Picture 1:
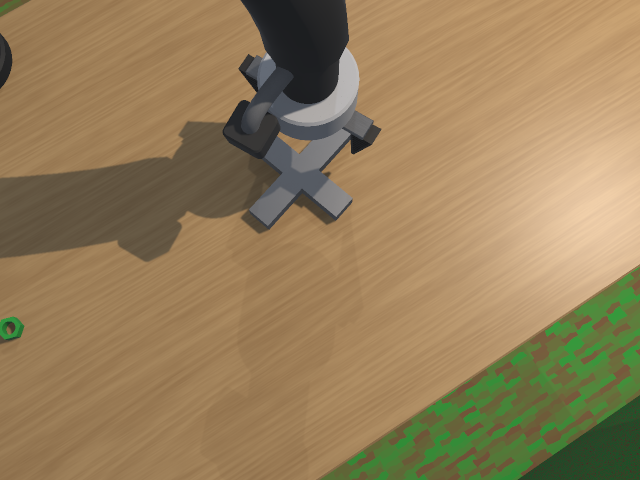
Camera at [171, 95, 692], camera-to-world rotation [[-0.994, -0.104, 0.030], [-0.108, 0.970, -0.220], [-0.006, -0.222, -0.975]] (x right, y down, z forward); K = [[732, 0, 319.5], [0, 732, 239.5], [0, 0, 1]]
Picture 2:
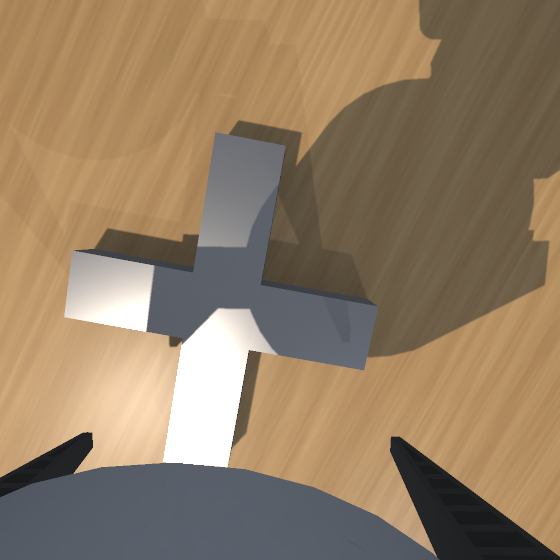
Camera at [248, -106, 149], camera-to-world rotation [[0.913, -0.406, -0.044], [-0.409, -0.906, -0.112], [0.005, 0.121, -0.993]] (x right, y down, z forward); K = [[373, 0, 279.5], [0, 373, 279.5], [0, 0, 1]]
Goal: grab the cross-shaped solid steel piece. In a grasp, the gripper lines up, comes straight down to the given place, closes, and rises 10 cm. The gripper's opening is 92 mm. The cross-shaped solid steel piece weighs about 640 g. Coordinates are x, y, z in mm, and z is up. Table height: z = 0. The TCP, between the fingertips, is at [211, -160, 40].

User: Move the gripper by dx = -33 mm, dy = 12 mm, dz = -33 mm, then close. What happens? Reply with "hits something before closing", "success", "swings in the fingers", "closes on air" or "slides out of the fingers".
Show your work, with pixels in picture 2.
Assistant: Open fingertips: [44, 401] and [277, 404]
Their height above the table: 8 mm
Way in: clear.
The fingers overlap it by 8 mm from their tips.
Width at the pads: 28 mm
Once gripped, the pads press on it about 20° from head-on.
Weight: about 640 g
Center of mass: [224, 307], 40 mm horizontally from the middle of where it's gripped
That's more twist than the pads can resist.
Answer: swings in the fingers
